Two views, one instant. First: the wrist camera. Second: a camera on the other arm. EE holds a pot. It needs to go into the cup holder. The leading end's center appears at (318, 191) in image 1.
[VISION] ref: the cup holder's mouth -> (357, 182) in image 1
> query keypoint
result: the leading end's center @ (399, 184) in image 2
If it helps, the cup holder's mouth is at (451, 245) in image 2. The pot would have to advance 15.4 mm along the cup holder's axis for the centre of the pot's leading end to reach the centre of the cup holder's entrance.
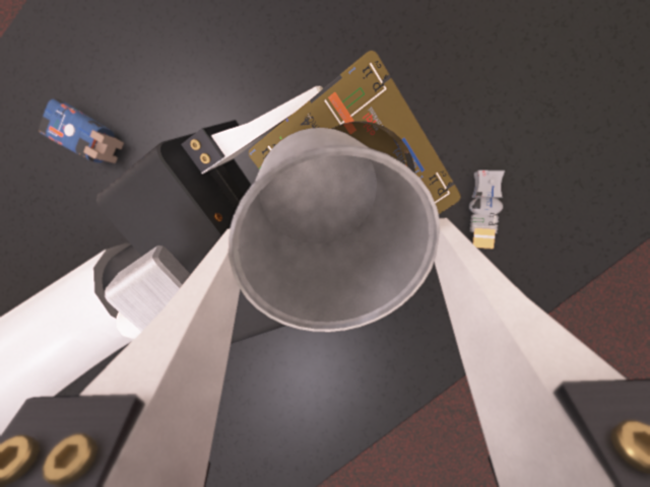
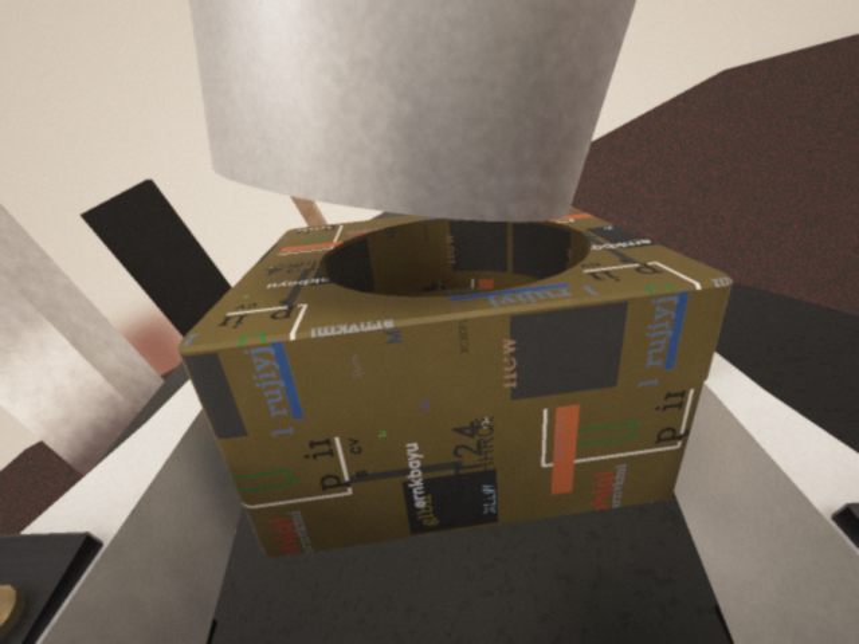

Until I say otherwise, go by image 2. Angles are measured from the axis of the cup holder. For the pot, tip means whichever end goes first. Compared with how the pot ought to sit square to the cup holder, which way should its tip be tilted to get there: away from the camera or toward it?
Away from the camera
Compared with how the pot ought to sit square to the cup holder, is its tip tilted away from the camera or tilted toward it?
Toward it
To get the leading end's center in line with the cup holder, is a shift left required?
no
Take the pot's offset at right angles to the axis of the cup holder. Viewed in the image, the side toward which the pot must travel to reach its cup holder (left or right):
Right
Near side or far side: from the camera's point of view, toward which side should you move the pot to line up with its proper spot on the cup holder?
Far side
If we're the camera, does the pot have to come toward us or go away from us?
away from us
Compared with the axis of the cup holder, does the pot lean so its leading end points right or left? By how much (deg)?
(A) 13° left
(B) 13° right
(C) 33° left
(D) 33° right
A
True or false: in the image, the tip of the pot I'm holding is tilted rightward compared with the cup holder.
False
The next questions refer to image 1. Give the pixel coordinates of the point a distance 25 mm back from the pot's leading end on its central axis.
(325, 215)
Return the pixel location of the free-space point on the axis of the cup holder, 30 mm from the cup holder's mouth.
(363, 194)
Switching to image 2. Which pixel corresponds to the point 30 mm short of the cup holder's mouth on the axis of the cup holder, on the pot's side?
(439, 83)
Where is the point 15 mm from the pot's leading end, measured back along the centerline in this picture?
(409, 77)
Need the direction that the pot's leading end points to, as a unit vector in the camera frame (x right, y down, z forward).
[-0.13, 0.90, 0.41]
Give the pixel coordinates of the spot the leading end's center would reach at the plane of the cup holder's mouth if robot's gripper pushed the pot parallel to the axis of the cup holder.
(410, 274)
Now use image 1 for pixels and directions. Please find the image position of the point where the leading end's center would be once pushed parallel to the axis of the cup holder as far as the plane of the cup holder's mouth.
(320, 185)
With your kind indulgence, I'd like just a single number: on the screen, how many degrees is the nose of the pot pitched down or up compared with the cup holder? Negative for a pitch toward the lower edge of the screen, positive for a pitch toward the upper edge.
+10°
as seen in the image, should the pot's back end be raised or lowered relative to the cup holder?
it should be raised.
